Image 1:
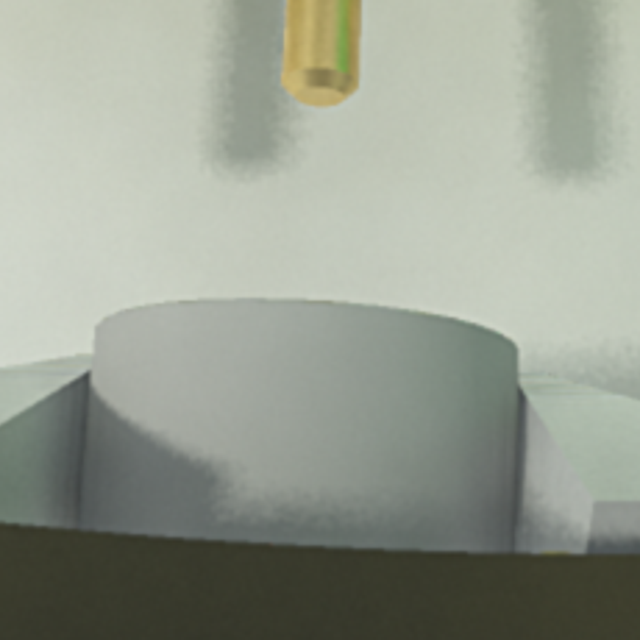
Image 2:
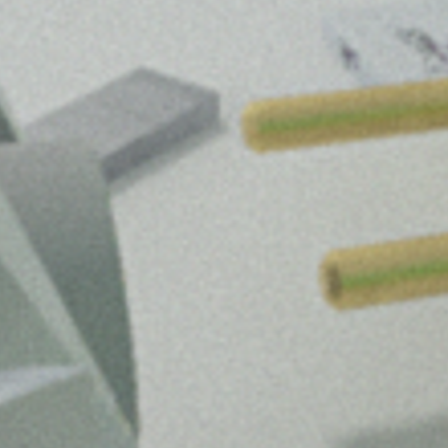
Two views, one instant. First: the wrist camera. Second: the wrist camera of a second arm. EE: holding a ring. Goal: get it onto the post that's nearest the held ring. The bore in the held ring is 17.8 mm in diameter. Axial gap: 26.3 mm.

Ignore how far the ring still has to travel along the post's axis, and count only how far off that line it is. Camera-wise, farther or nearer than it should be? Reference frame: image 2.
Nearer
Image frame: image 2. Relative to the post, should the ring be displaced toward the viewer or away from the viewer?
Away from the viewer
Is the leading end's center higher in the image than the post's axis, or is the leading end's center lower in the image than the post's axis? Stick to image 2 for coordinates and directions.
higher
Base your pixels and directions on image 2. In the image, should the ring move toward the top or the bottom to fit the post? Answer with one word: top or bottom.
bottom
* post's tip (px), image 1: [319, 97]
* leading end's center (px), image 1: [306, 346]
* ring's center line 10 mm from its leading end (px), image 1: [300, 452]
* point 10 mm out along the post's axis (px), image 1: [315, 189]
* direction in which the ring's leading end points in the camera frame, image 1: [0.06, -0.96, 0.27]
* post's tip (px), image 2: [323, 283]
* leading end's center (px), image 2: [108, 298]
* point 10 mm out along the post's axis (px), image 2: [244, 295]
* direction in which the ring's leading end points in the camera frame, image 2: [0.92, -0.13, 0.36]
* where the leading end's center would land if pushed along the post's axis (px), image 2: [323, 266]
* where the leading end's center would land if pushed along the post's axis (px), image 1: [319, 86]
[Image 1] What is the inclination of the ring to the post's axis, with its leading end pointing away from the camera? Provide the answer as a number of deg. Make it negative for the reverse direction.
0
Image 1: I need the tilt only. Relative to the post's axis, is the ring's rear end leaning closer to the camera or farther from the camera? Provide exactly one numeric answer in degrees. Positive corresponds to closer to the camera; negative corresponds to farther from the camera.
0
